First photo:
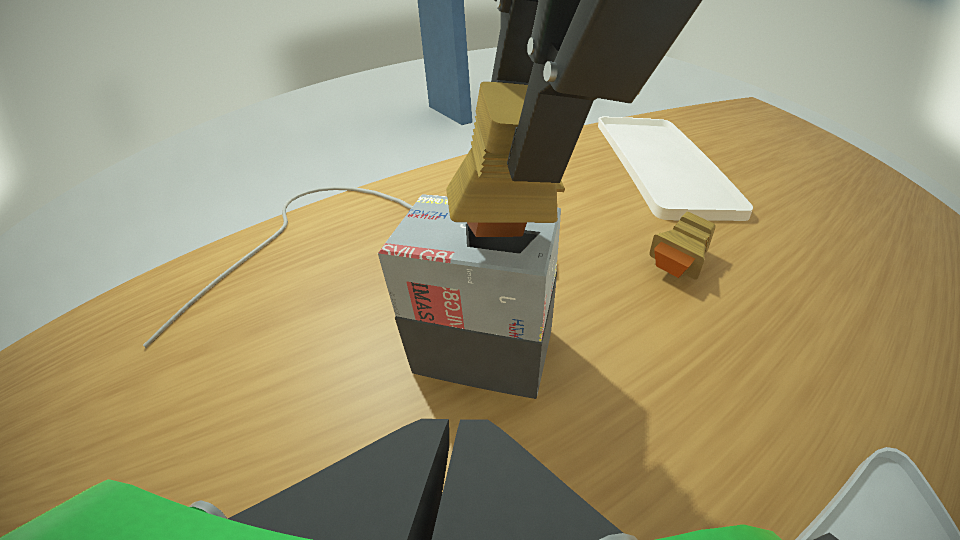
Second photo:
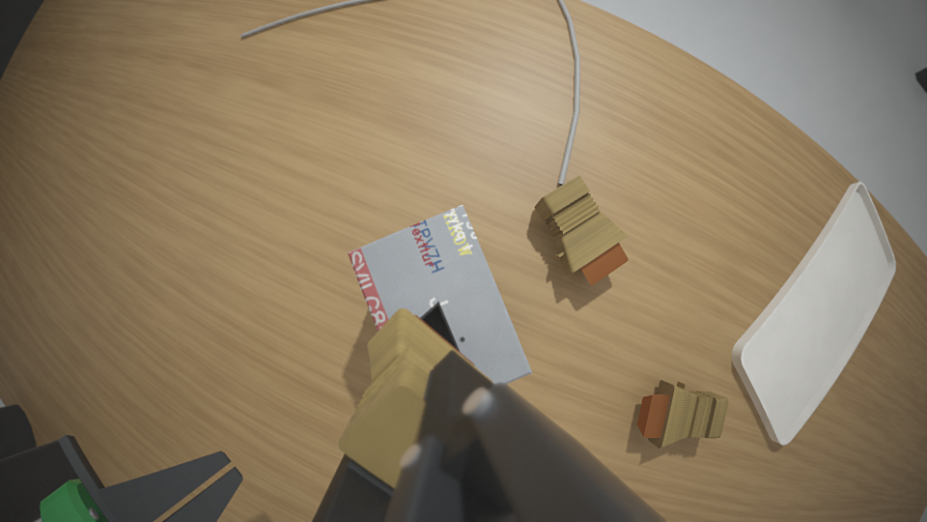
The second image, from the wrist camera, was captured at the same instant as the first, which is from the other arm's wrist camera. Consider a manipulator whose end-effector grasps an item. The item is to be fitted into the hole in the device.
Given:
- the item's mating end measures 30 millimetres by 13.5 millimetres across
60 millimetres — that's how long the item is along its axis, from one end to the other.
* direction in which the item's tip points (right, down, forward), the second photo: [0.03, -0.21, 0.98]
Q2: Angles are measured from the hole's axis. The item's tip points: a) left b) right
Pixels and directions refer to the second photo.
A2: b
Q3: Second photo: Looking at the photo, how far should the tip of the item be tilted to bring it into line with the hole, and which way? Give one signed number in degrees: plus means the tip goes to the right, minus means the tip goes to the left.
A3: -2°
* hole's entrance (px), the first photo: (498, 238)
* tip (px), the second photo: (434, 350)
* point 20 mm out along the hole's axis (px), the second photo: (432, 358)
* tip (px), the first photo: (496, 225)
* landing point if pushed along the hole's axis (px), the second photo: (435, 348)
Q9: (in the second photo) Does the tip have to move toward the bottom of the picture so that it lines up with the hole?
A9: yes
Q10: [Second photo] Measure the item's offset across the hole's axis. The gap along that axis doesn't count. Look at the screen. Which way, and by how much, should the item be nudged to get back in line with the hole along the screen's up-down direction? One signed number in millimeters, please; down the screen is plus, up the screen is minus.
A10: +0.6 mm
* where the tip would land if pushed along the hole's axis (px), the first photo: (496, 238)
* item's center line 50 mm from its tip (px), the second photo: (416, 427)
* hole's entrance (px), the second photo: (435, 350)
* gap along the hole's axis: 6.6 mm
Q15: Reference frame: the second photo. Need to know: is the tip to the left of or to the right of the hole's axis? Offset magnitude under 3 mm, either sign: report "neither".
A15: neither
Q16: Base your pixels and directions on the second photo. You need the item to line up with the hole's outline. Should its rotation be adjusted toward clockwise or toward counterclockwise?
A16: It should be adjusted toward clockwise.
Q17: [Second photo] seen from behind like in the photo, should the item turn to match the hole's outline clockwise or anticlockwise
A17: clockwise
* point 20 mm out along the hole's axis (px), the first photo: (496, 199)
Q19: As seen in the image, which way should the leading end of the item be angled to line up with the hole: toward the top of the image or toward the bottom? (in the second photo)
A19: bottom
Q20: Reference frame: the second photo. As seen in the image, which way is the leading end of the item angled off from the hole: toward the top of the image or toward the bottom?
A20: top
